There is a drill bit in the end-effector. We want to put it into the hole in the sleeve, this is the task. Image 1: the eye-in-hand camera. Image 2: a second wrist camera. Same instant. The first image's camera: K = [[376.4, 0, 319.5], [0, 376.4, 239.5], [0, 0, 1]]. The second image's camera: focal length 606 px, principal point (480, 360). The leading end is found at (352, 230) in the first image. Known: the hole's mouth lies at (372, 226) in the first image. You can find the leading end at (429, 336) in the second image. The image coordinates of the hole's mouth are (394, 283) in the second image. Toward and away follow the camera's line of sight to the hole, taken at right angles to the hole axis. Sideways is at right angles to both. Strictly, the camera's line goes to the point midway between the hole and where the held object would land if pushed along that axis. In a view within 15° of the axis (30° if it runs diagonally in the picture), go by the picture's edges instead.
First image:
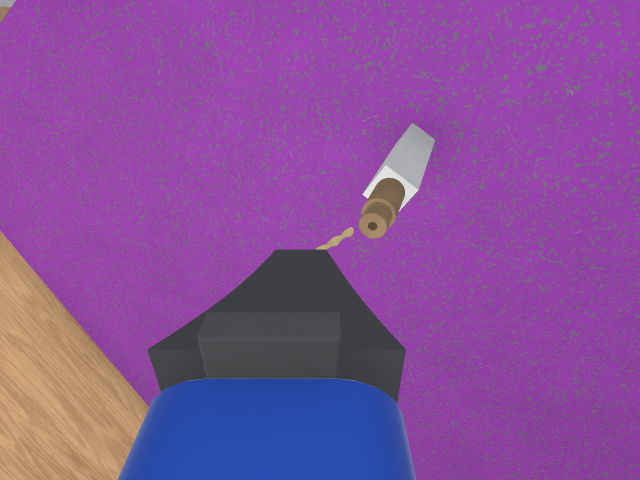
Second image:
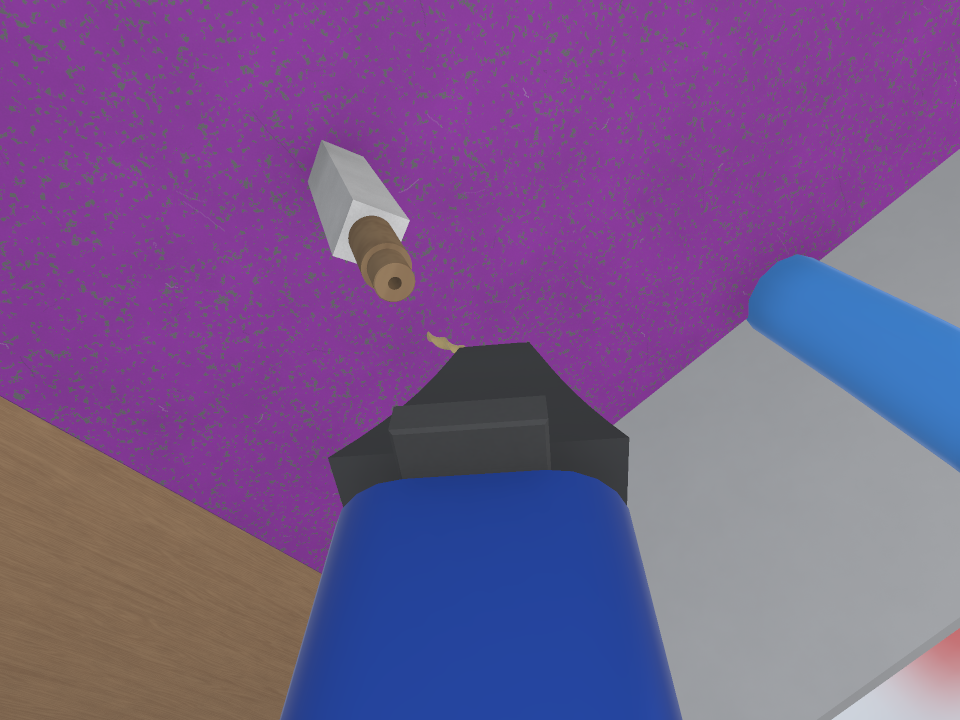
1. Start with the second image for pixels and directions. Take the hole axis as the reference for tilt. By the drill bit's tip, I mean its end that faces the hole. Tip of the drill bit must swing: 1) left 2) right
2
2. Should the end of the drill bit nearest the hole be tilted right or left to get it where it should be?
right
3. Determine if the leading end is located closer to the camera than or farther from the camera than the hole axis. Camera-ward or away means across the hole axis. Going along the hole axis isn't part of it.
Farther
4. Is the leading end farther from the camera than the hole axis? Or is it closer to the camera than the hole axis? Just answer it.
Farther
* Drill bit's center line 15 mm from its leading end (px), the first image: (328, 245)
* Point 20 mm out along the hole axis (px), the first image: (362, 245)
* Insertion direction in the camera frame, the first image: [0.33, -0.47, 0.82]
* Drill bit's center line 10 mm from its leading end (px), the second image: (449, 345)
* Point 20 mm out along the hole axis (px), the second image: (408, 308)
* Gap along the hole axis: 24 mm
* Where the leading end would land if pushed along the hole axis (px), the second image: (411, 304)
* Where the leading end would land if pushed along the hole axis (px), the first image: (365, 208)
